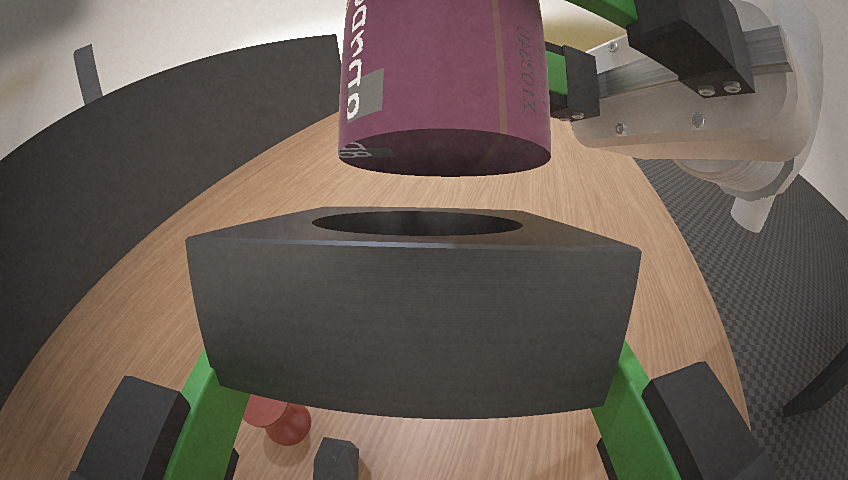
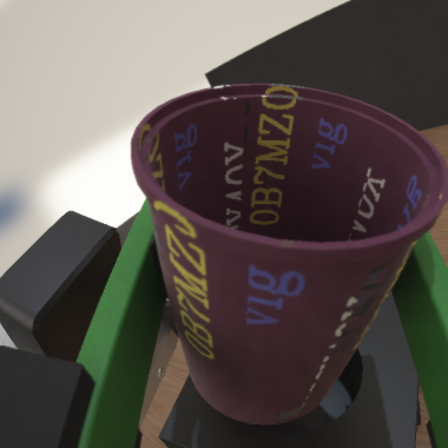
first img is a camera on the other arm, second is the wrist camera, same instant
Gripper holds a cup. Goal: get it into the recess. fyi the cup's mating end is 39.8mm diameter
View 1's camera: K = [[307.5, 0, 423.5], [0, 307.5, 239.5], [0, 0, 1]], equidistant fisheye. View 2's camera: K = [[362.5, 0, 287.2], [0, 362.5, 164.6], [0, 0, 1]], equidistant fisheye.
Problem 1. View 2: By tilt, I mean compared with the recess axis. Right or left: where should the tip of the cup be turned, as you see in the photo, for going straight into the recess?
right
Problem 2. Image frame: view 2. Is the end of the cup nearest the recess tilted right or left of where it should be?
left
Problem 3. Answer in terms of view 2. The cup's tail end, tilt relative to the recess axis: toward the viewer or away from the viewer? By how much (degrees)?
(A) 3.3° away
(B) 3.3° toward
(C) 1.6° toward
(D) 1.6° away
C
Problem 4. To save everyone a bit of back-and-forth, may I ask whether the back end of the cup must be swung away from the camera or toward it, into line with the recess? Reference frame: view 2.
Away
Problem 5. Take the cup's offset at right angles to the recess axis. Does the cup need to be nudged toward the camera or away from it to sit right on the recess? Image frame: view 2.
Away from it
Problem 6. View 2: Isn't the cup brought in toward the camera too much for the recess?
Yes
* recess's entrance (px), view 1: [417, 219]
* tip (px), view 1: [444, 160]
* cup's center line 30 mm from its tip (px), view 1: [443, 30]
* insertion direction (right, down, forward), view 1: [-0.02, 0.98, 0.17]
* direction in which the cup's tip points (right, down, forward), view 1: [-0.01, 1.00, 0.05]
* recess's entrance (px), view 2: [289, 365]
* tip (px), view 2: [262, 356]
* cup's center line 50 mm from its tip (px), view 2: [283, 213]
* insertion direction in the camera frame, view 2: [0.00, 0.87, 0.50]
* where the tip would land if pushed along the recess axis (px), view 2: [265, 376]
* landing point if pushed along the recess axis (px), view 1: [443, 223]
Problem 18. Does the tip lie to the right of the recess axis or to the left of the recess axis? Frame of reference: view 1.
right
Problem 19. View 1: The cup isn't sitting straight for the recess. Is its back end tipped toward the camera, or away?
Away
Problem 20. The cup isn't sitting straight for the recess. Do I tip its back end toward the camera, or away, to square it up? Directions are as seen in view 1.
Toward
